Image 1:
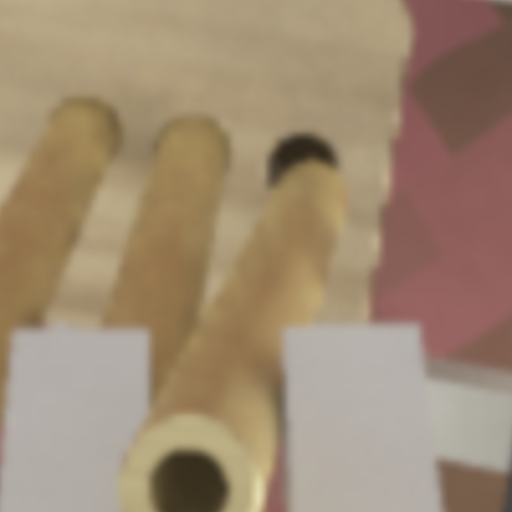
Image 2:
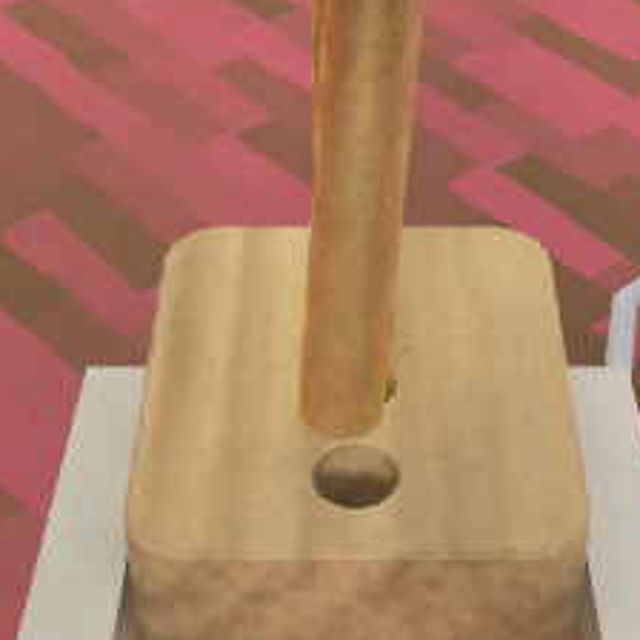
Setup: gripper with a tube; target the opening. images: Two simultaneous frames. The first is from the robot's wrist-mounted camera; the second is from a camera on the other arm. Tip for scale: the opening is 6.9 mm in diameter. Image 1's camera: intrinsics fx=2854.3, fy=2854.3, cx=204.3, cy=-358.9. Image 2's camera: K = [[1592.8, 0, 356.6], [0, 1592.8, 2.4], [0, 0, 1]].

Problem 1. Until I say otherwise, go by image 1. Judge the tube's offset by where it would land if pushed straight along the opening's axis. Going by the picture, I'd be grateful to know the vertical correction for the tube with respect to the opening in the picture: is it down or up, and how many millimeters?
Up, 1.3 mm
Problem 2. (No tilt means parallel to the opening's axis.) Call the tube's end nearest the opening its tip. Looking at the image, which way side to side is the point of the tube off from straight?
Right
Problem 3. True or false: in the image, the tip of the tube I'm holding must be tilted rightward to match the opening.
False
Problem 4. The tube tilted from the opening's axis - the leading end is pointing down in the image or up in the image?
down
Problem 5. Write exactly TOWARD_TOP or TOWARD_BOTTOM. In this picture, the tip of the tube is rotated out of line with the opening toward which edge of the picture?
TOWARD_BOTTOM
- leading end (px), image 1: [312, 198]
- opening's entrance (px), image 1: [302, 169]
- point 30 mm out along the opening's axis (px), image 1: [302, 229]
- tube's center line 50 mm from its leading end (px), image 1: [283, 267]
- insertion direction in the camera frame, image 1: [0.03, 0.02, 1.00]
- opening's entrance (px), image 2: [355, 473]
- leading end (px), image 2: [341, 409]
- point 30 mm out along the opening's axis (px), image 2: [355, 175]
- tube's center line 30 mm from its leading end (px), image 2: [368, 76]
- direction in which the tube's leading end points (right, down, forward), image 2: [-0.07, 0.89, 0.46]
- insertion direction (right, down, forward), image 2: [0.00, 0.86, 0.51]
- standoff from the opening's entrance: 8.3 mm
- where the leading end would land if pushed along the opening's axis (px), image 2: [341, 484]
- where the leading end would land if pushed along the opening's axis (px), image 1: [312, 183]
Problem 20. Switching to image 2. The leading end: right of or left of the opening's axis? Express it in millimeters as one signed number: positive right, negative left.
-1.1
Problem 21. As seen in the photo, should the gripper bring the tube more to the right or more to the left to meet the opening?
It should bring it more to the right.
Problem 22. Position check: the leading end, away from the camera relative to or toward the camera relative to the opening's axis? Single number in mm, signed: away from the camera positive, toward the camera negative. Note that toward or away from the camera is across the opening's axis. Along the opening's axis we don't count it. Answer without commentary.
-1.1
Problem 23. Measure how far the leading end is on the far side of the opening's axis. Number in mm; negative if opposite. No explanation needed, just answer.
-1.1
